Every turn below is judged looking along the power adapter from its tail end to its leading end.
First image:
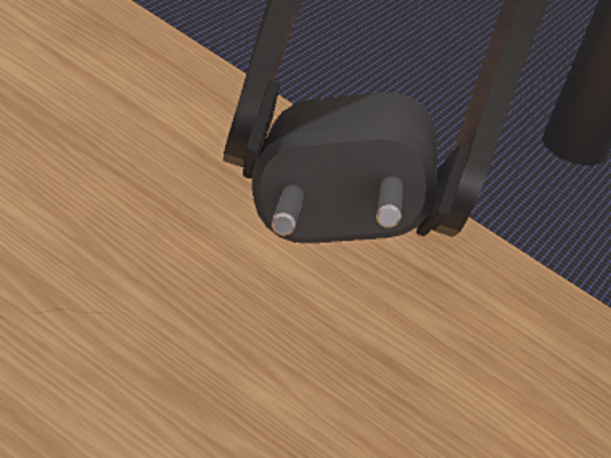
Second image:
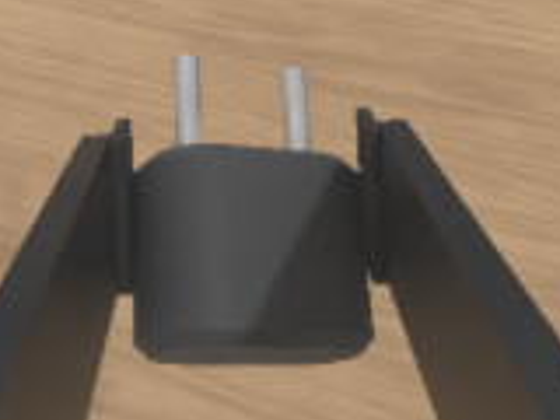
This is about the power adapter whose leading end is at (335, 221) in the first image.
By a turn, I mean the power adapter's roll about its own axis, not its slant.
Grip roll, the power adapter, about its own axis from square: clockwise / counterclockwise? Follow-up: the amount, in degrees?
clockwise, 24 deg

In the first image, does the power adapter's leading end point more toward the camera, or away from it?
toward
